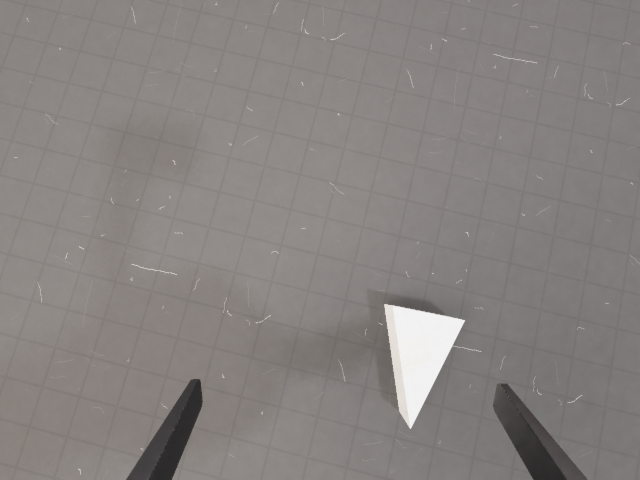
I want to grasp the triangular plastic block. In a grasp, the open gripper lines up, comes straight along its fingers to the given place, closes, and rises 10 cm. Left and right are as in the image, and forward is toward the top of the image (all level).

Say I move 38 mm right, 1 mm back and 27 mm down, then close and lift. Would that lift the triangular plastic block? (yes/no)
no
